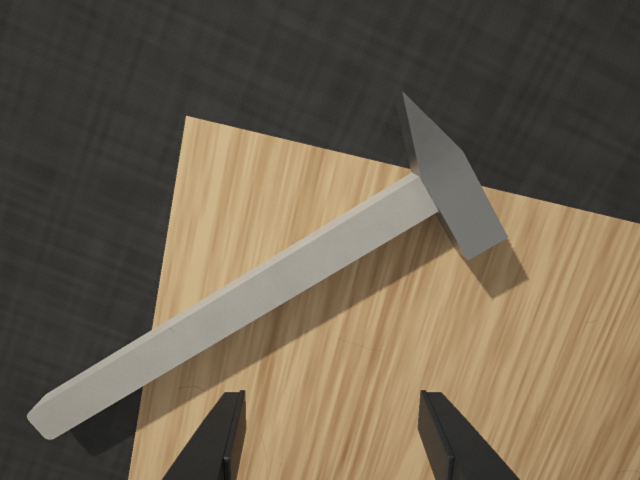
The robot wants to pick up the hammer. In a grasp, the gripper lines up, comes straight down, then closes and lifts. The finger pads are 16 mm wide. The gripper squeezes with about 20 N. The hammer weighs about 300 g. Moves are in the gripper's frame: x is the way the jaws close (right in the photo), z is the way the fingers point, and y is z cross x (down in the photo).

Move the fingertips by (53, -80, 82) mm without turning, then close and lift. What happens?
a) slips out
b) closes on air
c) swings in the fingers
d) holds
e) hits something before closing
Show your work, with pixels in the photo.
Open fingertips: (372, 165) and (499, 166)
Their height above the table: 7 mm
Way in: clear.
The fingers overlap it by 15 mm from their tips.
Width at the pads: 31 mm
Once gripped, the pads press on it about 10° from head-on.
Weight: about 300 g
Center of mass: (411, 206), 21 mm horizontally from the middle of where it's gripped
The pads can hold that.
Answer: d
